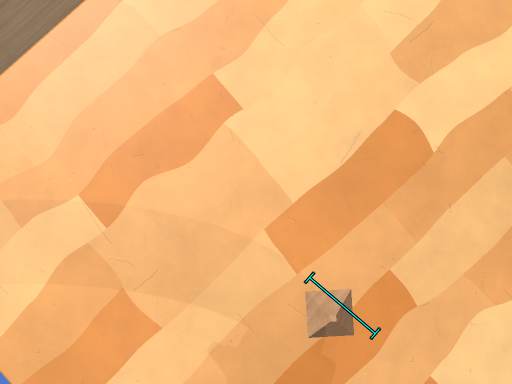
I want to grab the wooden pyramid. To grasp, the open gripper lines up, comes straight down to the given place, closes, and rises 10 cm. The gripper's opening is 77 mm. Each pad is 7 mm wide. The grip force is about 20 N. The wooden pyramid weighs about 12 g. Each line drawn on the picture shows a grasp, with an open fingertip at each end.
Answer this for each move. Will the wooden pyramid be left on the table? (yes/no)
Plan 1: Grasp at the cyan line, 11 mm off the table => yes
